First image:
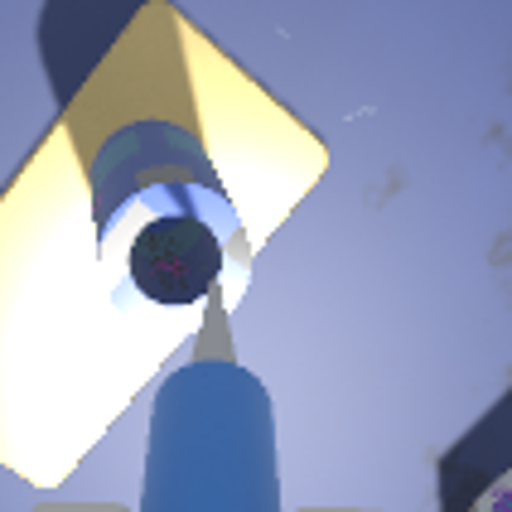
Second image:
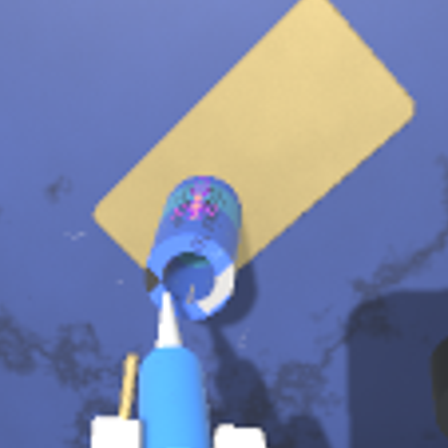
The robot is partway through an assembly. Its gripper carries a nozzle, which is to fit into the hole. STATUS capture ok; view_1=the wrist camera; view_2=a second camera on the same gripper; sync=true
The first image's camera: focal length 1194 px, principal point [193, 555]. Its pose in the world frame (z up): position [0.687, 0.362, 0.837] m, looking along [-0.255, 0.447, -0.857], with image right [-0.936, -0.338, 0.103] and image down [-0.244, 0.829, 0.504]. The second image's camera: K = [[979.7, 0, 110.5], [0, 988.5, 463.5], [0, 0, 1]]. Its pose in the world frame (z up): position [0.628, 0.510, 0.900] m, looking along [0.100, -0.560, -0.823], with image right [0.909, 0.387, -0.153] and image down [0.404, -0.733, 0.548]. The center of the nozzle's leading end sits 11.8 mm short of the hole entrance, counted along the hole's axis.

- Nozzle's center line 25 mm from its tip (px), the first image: [213, 349]
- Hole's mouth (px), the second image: [189, 277]
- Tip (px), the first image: [215, 283]
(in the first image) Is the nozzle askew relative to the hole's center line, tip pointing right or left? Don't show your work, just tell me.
Right
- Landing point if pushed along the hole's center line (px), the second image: [171, 276]
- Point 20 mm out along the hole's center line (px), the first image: [188, 303]
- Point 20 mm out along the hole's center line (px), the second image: [182, 309]
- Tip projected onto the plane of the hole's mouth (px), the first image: [206, 260]
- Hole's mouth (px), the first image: [175, 261]
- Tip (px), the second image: [166, 294]
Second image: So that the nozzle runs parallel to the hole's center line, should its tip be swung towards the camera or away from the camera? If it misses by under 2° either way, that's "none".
Towards
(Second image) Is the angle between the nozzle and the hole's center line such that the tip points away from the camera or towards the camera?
Away
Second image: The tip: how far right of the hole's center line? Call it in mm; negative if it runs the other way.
-4.7
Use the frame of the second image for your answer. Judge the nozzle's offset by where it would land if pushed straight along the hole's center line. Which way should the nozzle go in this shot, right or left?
It should go right.
